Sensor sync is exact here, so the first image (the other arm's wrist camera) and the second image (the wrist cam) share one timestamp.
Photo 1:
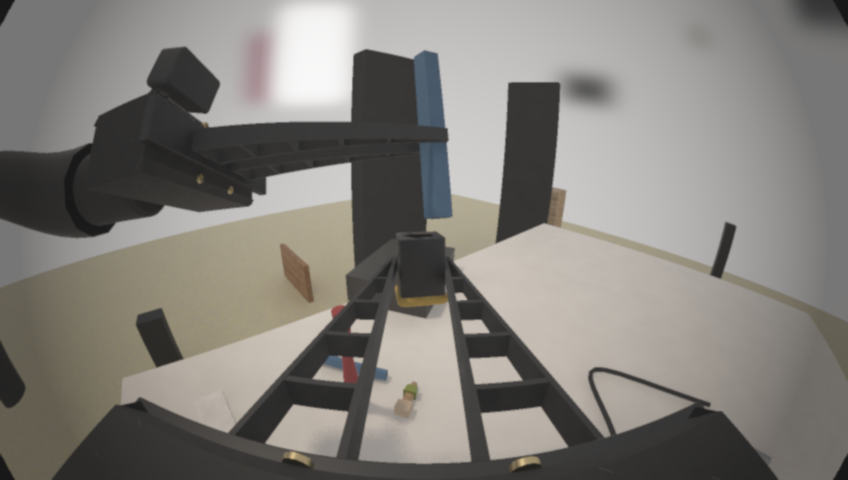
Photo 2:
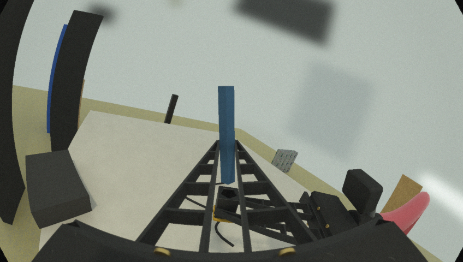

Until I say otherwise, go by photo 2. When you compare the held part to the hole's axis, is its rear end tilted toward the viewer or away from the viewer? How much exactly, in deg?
Toward, 3°
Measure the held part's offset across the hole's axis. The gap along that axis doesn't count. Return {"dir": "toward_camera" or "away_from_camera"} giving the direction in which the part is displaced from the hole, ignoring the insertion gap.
{"dir": "away_from_camera"}
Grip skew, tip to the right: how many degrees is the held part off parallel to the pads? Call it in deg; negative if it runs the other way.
0
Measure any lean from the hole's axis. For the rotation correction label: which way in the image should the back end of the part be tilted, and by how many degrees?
Right, 11°
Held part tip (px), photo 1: (439, 217)
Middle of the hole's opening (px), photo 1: (419, 235)
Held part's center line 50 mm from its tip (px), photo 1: (432, 125)
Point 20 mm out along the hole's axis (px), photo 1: (418, 194)
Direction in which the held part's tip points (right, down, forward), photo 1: [0.06, 1.00, -0.02]
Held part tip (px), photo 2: (227, 180)
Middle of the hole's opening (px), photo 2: (228, 192)
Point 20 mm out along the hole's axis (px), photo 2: (232, 176)
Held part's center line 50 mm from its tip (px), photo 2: (226, 135)
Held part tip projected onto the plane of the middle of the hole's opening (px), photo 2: (226, 186)
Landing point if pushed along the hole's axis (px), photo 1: (439, 233)
